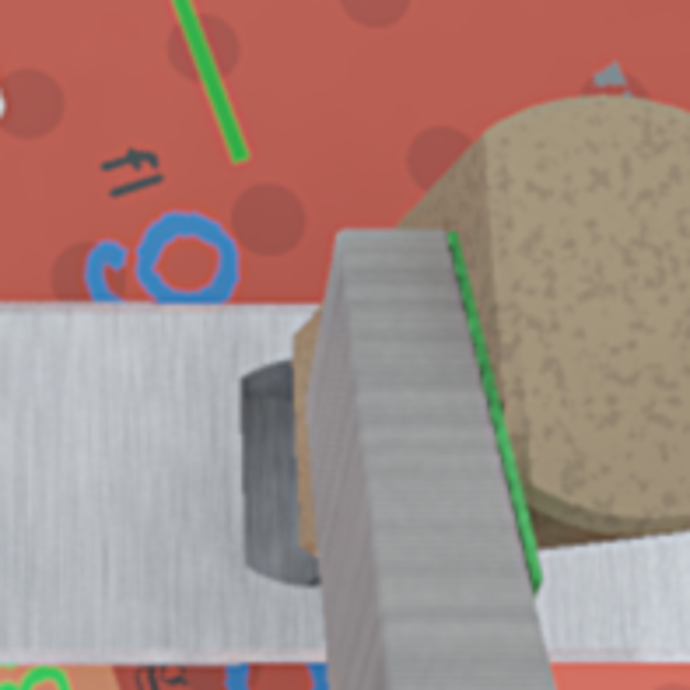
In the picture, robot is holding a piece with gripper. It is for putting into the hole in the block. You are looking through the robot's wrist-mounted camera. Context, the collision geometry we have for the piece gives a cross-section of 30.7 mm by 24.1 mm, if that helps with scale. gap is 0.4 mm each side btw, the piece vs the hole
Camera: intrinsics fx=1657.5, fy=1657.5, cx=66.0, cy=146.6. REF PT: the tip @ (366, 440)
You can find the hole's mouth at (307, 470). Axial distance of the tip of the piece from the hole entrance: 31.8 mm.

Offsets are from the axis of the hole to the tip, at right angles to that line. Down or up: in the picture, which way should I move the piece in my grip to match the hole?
down

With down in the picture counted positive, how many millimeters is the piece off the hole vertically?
-1.0 mm

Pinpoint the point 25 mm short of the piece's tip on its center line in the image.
(412, 416)

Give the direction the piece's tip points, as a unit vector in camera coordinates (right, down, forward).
[-0.02, 0.27, 0.96]

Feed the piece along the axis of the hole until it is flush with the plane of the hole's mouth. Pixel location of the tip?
(321, 463)
